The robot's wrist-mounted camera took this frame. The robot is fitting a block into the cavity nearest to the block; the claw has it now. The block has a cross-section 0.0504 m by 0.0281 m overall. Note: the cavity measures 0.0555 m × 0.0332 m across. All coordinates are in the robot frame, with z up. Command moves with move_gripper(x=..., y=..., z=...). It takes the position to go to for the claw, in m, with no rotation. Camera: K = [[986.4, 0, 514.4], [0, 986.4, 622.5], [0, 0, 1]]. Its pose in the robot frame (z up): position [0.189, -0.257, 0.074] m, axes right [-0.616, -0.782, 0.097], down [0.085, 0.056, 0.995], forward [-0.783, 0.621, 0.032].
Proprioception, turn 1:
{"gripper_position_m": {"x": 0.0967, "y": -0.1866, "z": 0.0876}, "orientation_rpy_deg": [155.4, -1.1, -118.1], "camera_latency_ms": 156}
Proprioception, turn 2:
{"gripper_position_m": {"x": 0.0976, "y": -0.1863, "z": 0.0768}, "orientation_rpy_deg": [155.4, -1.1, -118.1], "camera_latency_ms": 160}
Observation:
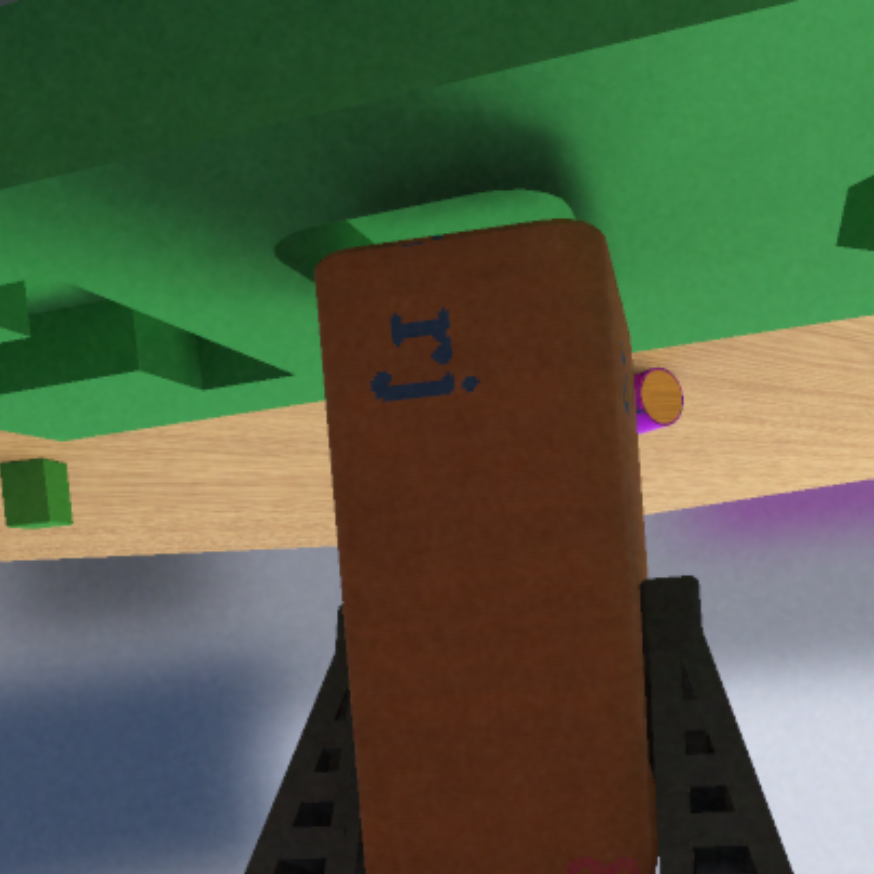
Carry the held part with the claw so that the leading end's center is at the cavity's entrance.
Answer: move_gripper(x=0.0886, y=-0.1757, z=0.0701)
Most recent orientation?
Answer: [155.4, -1.1, -118.1]
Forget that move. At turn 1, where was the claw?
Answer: {"x": 0.0967, "y": -0.1866, "z": 0.0876}
